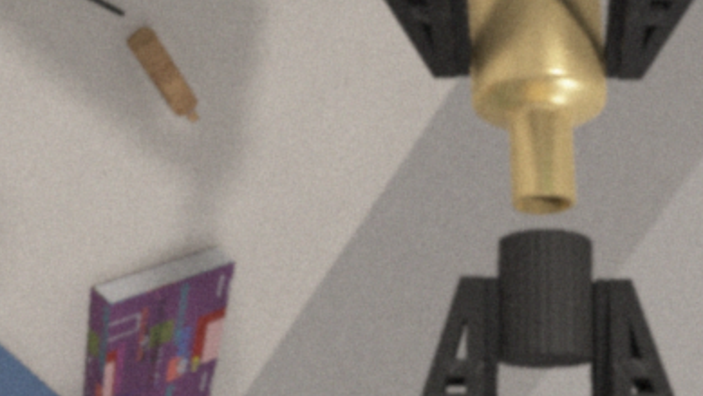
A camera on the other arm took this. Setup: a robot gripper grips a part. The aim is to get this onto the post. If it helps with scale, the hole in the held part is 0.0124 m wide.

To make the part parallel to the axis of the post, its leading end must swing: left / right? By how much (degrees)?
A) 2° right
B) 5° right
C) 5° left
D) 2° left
D
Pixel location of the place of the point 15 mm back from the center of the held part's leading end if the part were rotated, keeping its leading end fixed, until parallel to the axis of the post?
(548, 330)
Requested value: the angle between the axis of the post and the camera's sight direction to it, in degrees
71
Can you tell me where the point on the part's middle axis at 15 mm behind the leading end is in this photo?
(545, 330)
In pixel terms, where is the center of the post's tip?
(544, 204)
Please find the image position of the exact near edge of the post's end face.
(543, 193)
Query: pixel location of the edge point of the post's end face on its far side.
(544, 215)
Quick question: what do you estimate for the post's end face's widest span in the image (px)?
65
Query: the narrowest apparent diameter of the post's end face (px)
21
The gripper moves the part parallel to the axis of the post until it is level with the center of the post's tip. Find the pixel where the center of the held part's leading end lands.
(543, 208)
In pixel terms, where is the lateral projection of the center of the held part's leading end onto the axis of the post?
(545, 240)
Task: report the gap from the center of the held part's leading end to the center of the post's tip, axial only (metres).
0.0061
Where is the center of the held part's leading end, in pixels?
(544, 243)
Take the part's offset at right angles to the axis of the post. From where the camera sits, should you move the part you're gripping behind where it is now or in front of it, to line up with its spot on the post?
In front
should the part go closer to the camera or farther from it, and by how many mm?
closer to the camera, 1.6 mm
